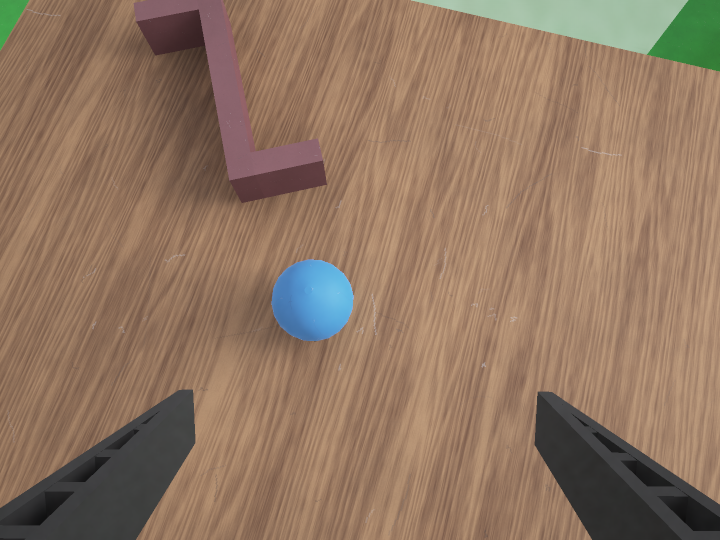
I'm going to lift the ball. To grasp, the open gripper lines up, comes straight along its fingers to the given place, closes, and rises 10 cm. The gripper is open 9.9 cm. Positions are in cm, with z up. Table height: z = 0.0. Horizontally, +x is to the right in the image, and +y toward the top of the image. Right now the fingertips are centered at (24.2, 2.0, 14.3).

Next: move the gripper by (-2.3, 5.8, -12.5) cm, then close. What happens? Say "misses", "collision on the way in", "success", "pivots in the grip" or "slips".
success

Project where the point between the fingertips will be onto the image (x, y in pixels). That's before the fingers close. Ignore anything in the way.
(323, 311)
